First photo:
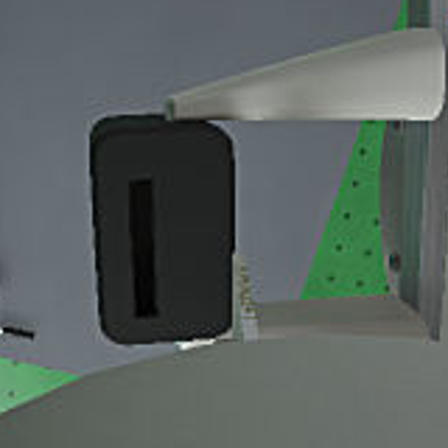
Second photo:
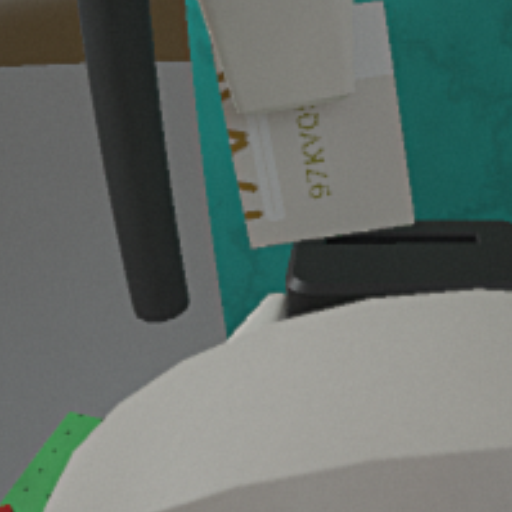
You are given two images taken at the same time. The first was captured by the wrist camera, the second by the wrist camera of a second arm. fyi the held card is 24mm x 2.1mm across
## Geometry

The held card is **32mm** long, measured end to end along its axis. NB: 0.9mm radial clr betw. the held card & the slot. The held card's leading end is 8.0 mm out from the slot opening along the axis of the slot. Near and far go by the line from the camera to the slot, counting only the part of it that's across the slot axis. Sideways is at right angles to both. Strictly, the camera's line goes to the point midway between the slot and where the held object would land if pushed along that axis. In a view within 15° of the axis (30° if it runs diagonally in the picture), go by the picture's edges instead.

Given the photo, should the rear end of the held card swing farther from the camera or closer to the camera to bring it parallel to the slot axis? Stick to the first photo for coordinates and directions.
Closer

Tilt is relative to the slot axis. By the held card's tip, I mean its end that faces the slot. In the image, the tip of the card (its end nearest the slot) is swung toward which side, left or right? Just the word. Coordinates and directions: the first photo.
right

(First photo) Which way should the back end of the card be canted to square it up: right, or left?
It should be canted right.

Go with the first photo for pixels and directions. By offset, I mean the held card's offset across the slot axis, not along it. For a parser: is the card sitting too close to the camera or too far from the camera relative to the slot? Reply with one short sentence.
It is too far from the camera.

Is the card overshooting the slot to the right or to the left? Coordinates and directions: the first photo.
right
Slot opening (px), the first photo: (143, 249)
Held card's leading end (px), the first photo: (238, 314)
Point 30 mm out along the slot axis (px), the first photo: (157, 298)
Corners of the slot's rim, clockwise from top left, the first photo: (129, 180), (151, 179), (156, 315), (136, 317)
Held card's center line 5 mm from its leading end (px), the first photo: (239, 327)
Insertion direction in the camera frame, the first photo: [-0.13, -0.34, 0.93]
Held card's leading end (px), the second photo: (332, 234)
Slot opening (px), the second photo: (402, 237)
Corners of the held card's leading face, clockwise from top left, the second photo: (253, 244), (414, 220), (414, 224), (251, 248)
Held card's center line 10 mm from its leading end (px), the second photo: (321, 167)
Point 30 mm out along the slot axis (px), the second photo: (404, 63)
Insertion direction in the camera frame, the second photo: [0.00, 0.88, 0.48]
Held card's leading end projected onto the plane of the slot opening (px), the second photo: (334, 282)
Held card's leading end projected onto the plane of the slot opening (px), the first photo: (230, 301)

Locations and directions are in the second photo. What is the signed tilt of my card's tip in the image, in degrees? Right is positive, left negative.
8°
